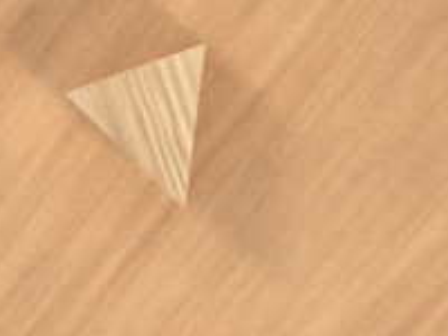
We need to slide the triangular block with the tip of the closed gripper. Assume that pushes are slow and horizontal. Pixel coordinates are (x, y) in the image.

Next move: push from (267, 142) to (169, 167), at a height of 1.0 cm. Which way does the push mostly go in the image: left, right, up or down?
left

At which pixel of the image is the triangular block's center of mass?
(154, 113)

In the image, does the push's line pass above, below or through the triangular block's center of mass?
Below it

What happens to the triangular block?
It slides, and turns clockwise by about 35° (seen from above).
